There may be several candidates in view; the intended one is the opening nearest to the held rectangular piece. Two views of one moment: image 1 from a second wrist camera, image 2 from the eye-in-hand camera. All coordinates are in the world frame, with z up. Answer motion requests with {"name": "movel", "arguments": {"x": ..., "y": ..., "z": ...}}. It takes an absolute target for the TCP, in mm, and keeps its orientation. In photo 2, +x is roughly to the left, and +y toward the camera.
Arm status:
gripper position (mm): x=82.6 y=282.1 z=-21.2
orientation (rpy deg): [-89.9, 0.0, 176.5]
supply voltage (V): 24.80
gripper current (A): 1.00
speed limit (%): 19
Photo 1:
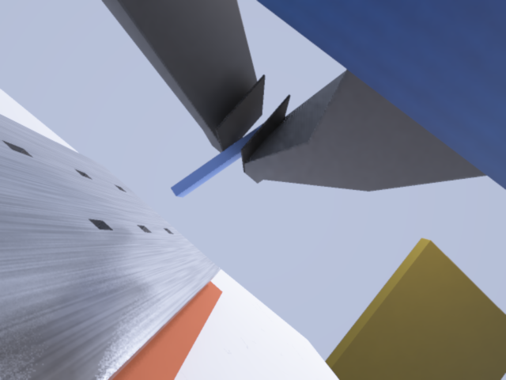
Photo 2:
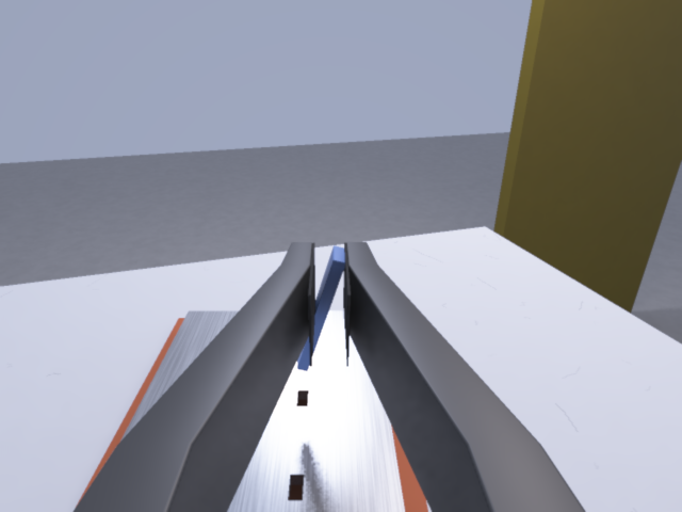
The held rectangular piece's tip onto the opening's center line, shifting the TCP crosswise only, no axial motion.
{"name": "movel", "arguments": {"x": 83.1, "y": 280.0, "z": -21.2}}
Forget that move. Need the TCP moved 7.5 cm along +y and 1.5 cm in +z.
{"name": "movel", "arguments": {"x": 82.6, "y": 357.1, "z": -6.2}}
